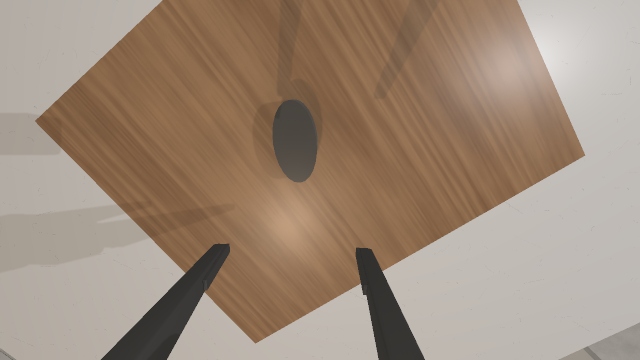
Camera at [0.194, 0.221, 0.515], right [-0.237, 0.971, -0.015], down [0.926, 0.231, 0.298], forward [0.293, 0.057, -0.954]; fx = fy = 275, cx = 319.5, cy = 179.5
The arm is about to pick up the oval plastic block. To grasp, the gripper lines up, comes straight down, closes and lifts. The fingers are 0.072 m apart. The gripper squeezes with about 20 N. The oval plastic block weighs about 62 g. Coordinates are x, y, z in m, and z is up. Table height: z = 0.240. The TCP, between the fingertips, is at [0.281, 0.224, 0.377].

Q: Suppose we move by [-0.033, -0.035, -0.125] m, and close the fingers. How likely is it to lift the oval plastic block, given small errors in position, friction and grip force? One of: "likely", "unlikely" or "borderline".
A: borderline
